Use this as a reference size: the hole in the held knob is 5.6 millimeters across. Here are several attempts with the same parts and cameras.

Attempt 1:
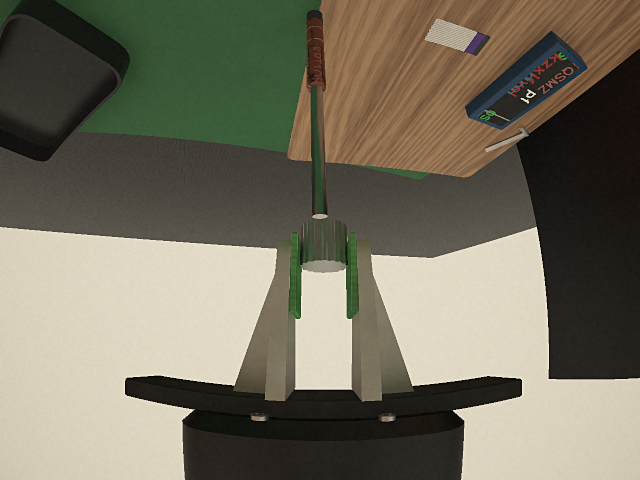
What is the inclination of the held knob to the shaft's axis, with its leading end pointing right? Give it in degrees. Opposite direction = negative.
2
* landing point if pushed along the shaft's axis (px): (323,217)

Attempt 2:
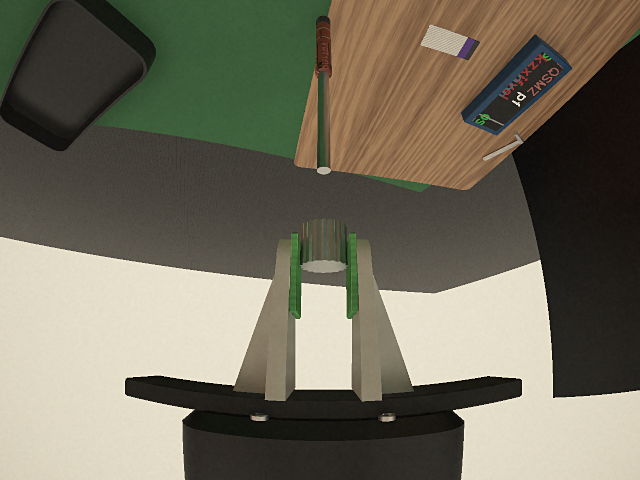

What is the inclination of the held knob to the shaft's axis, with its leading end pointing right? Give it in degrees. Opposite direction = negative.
0
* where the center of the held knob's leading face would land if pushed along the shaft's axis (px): (323,170)

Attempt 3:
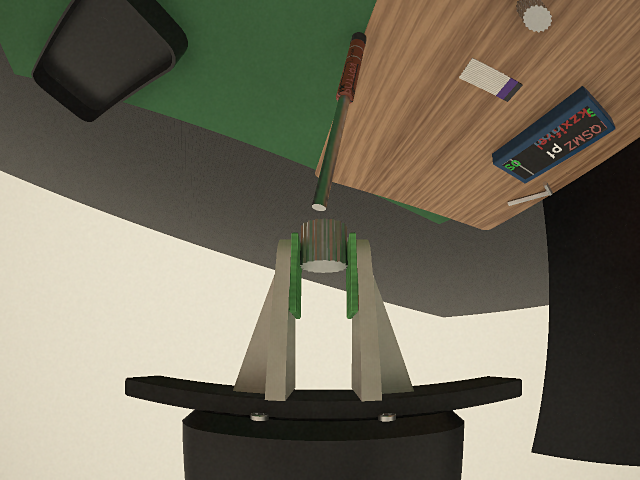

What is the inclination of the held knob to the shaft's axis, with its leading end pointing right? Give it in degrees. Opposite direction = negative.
-11
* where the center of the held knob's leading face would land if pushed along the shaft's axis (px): (328,207)

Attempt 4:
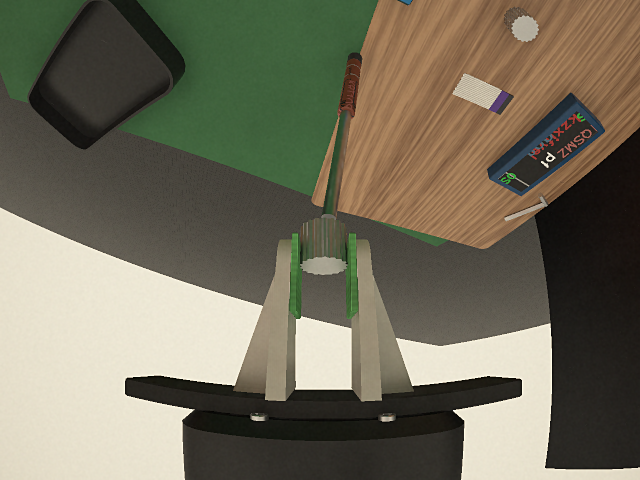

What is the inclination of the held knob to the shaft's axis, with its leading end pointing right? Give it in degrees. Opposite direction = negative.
-9
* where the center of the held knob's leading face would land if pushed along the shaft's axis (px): (325,218)

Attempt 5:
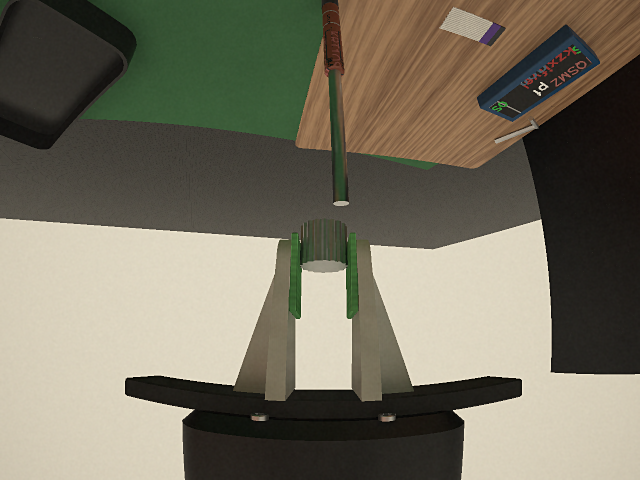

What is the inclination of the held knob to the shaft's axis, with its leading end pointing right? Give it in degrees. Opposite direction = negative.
1
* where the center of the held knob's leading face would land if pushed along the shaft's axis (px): (323,209)

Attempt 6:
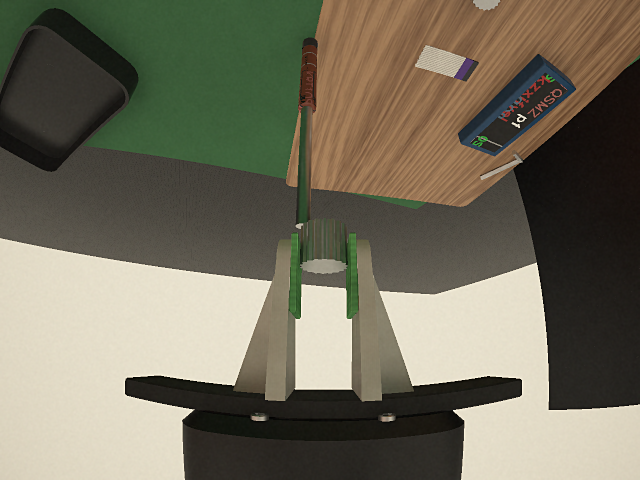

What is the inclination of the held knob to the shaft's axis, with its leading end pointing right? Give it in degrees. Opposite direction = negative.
0
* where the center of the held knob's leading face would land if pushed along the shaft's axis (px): (323,222)

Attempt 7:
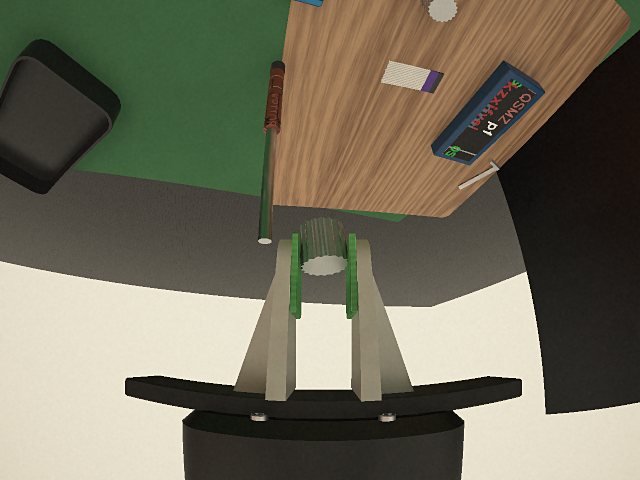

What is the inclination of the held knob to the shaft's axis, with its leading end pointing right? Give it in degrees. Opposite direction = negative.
-3
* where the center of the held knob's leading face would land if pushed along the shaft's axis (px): (320,226)
